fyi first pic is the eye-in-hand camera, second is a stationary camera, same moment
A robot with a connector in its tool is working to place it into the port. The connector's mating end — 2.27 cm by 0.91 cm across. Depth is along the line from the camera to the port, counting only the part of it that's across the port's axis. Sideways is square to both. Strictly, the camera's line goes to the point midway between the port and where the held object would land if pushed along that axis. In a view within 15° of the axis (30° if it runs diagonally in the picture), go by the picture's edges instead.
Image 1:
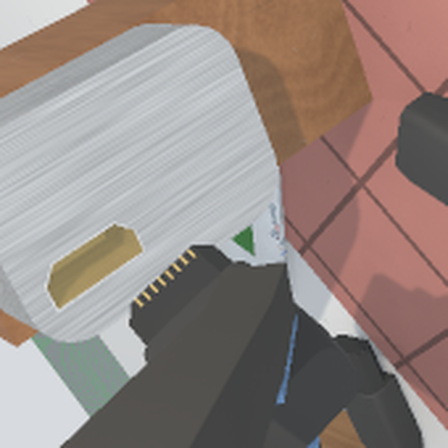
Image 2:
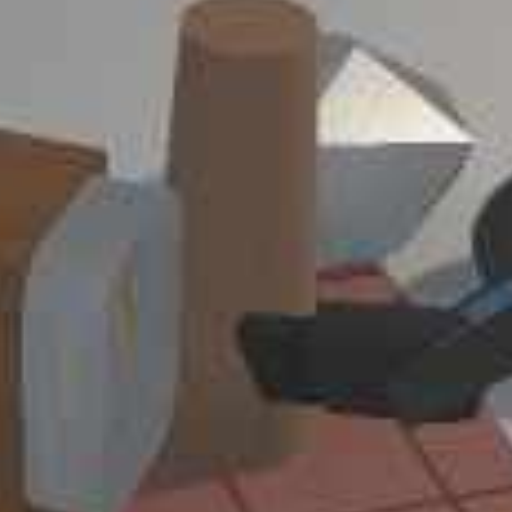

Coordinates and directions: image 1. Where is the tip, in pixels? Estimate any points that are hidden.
(174, 287)

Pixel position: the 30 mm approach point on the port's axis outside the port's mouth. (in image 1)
(166, 291)

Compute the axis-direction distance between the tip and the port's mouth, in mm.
29.6 mm

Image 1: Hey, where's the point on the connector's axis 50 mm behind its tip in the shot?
(296, 413)

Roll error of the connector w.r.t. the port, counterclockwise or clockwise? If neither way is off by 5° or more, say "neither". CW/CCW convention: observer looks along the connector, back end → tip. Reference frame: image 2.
counterclockwise

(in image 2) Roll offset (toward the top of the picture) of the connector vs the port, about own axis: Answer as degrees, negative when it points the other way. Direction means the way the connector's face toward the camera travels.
-17.2

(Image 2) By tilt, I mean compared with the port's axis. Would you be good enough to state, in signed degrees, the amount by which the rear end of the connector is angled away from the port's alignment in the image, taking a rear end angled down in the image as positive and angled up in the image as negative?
-7.3°

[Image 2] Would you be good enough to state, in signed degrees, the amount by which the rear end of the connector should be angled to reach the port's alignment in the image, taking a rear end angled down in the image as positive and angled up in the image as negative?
+7.3°

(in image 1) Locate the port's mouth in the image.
(93, 261)

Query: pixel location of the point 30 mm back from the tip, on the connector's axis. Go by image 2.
(380, 361)

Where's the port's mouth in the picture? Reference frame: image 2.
(128, 315)

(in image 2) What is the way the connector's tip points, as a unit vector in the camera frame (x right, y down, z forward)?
[-0.90, -0.10, 0.43]

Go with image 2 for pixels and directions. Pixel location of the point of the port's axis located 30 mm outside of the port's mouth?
(257, 343)

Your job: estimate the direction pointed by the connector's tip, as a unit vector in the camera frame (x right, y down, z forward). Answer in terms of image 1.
[-0.54, -0.33, 0.77]

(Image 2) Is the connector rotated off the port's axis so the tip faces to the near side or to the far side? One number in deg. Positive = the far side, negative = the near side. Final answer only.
11.7

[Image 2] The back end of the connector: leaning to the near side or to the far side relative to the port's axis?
near side

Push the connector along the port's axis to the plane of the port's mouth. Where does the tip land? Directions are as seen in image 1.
(101, 258)

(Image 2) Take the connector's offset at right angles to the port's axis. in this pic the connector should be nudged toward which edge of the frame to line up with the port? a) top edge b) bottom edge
a

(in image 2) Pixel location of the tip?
(254, 351)

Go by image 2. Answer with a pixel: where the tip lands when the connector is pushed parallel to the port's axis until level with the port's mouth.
(128, 324)
